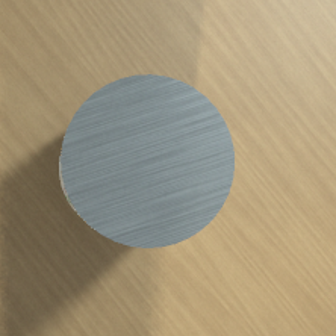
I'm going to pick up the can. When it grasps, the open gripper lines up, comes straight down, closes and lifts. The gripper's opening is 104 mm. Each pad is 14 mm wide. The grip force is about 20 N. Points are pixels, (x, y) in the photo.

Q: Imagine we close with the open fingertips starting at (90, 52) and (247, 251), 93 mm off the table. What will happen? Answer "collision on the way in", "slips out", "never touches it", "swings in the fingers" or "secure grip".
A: secure grip
